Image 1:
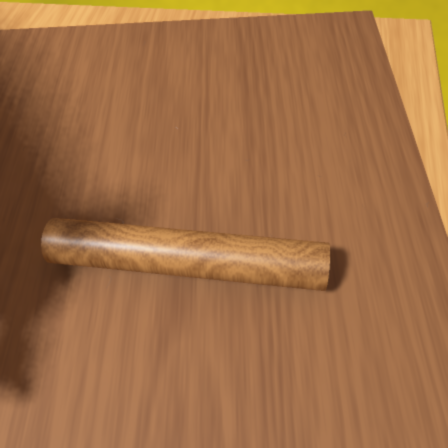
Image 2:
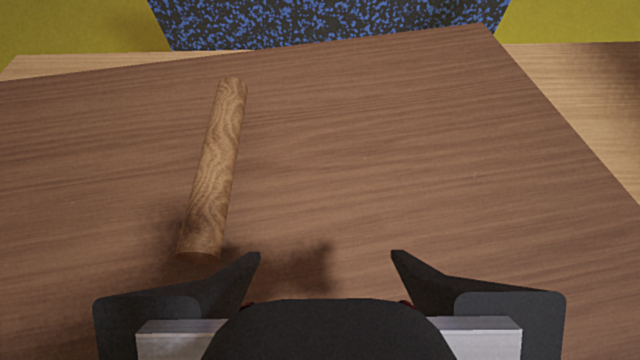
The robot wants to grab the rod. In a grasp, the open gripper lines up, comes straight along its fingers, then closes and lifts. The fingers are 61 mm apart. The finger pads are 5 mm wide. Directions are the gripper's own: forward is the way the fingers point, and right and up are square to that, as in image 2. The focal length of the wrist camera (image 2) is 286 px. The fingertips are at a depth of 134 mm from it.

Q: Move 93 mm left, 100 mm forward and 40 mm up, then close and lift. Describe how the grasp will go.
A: It's held firmly, and lifts cleanly.

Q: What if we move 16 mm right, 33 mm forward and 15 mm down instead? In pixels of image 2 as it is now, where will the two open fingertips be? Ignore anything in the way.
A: (300, 257) and (404, 255)

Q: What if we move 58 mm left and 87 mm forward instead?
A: (210, 212) and (289, 210)

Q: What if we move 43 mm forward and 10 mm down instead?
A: (276, 244) and (374, 242)

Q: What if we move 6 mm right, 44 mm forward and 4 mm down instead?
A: (285, 233) and (383, 232)

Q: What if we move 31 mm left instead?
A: (194, 256) and (323, 254)

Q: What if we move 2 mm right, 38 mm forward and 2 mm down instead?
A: (277, 234) and (379, 232)

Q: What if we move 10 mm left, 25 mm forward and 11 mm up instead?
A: (251, 219) and (361, 217)

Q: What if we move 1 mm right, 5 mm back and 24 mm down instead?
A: (263, 308) and (394, 306)
